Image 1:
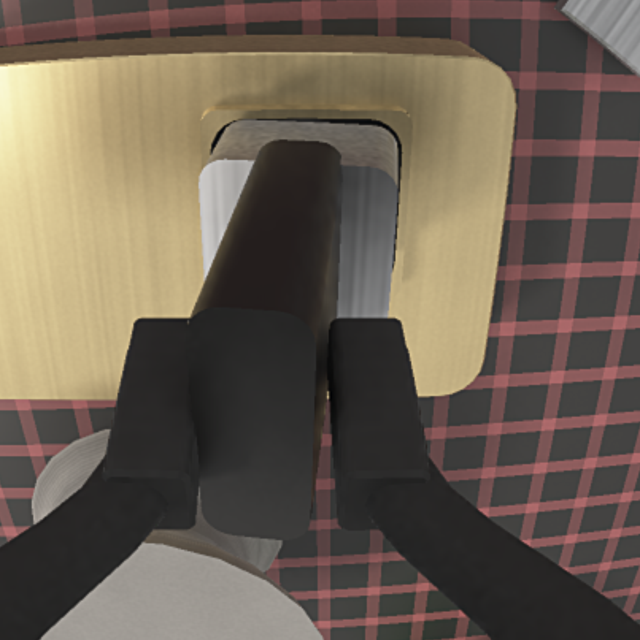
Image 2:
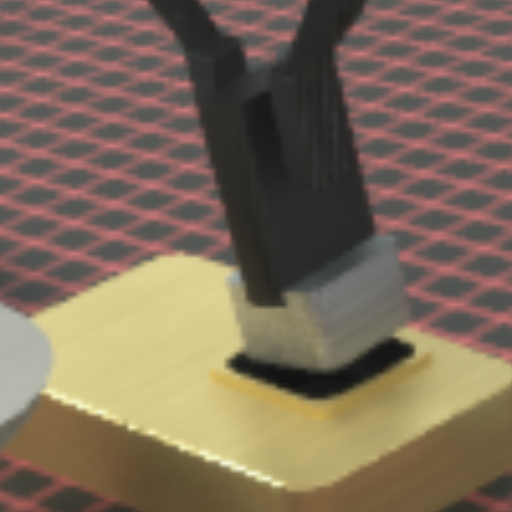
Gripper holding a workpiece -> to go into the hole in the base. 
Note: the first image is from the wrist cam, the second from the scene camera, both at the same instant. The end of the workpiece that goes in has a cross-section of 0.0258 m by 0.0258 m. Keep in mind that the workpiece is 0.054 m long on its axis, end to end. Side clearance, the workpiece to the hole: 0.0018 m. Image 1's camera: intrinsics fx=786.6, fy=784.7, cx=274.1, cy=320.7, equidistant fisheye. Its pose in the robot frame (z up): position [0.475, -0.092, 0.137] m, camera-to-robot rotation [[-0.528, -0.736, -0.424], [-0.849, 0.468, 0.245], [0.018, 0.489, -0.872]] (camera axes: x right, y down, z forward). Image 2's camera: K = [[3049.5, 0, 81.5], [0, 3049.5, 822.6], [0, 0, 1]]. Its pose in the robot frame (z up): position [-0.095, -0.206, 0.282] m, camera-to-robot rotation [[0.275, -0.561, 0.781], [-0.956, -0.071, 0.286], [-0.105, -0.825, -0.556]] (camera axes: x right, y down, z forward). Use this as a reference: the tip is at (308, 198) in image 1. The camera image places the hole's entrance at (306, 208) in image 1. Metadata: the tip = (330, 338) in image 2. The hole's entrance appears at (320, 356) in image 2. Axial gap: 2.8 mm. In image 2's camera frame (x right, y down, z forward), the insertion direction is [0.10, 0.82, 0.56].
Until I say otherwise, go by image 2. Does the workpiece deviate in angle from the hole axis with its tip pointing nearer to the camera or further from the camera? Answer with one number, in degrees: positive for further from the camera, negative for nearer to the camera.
-3
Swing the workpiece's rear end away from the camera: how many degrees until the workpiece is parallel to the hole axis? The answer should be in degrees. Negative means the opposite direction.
-3
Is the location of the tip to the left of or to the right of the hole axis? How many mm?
2.1 mm right
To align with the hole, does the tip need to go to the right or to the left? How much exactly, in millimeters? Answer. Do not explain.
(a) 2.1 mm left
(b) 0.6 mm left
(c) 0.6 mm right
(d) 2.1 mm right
a
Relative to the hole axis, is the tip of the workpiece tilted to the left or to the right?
Right
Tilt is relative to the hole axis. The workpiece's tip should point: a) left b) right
a
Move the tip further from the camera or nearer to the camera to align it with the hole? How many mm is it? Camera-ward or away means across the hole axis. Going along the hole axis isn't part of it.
1.7 mm nearer
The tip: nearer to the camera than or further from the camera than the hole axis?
Further
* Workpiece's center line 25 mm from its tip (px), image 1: (289, 283)
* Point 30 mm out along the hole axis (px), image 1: (319, 296)
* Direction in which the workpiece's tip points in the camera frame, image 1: [0.14, -0.56, 0.82]
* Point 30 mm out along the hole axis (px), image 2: (310, 212)
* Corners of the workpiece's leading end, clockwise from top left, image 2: (243, 359), (329, 305), (417, 318), (331, 374)
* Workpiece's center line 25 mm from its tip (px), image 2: (300, 220)
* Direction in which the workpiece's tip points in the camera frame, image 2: [0.27, 0.83, 0.49]
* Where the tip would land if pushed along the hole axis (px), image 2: (331, 352)
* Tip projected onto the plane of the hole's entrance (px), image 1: (307, 192)
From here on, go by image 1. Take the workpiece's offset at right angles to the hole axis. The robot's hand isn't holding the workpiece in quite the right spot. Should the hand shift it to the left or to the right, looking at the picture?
It should shift it to the left.
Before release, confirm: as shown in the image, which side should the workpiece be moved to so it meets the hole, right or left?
Left
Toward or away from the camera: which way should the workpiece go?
Away from the camera
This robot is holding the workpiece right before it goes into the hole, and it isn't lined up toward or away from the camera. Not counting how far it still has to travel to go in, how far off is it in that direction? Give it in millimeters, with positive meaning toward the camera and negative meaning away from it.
+2.7 mm
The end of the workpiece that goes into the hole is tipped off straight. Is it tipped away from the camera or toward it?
toward
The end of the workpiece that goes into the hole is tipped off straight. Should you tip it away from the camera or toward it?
away
